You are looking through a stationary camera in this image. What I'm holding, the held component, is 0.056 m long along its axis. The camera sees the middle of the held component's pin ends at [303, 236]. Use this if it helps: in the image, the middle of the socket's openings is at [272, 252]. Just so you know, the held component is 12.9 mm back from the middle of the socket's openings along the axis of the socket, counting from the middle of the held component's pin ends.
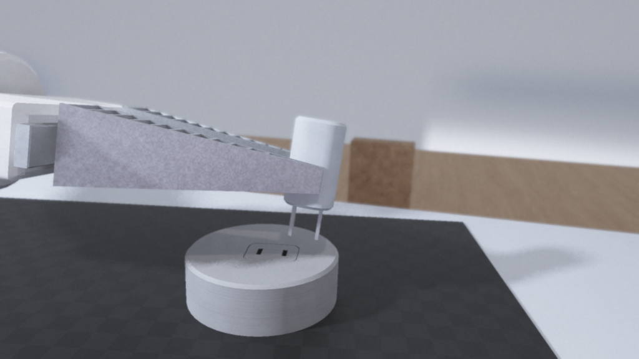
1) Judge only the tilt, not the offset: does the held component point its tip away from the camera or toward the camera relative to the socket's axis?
Toward

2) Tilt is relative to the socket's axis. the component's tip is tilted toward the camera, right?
yes

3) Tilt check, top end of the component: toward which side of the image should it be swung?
Left

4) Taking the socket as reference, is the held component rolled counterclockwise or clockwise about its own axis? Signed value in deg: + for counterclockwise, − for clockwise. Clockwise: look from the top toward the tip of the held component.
-1

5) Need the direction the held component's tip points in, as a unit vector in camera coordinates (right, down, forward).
[-0.16, 0.98, 0.14]

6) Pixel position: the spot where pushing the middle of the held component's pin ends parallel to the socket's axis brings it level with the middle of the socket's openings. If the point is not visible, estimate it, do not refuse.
[302, 261]

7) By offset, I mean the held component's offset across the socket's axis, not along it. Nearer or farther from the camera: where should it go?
farther

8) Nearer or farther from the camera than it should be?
nearer
